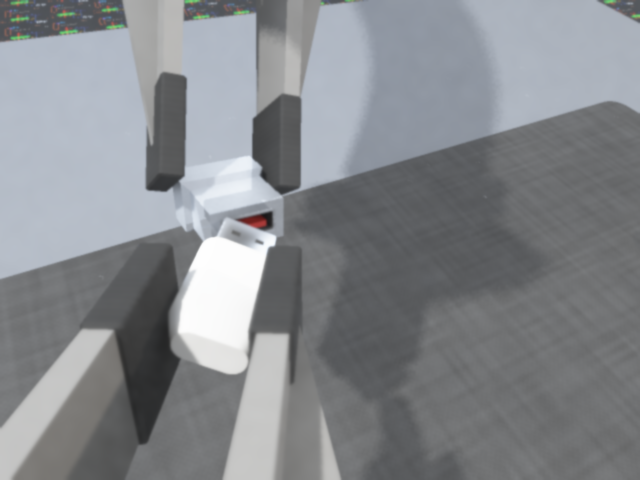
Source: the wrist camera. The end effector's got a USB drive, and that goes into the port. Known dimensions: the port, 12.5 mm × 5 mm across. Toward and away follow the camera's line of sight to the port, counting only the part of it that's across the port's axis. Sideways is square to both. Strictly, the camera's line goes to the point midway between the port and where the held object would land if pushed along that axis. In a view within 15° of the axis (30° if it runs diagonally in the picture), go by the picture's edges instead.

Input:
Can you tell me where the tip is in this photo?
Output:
[248, 234]
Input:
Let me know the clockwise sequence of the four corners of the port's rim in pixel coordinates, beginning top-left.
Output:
[221, 222], [273, 210], [273, 228], [223, 241]
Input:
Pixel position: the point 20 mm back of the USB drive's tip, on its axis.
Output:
[233, 281]
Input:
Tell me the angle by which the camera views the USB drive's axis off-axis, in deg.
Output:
27
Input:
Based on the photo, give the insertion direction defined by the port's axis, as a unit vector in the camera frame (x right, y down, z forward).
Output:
[-0.50, -0.49, 0.71]
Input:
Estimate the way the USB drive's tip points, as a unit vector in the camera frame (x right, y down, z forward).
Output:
[0.03, -0.47, 0.88]
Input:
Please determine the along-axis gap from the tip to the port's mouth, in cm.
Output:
0.34
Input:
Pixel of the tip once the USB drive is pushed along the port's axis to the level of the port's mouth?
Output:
[242, 227]
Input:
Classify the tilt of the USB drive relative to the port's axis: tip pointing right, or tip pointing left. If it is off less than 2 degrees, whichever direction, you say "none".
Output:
Right
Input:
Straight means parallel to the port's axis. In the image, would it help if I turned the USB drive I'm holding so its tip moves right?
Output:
No
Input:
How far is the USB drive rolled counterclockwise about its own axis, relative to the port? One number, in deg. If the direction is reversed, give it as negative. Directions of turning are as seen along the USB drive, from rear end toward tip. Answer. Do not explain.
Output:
-22
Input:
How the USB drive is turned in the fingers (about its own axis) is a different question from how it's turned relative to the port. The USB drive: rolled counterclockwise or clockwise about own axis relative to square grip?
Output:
Clockwise
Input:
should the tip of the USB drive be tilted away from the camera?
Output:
no
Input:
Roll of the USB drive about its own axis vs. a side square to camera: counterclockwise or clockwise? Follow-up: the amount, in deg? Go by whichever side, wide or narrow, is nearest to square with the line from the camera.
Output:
3 degrees clockwise
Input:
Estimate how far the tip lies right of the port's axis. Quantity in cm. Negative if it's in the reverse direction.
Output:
-0.14
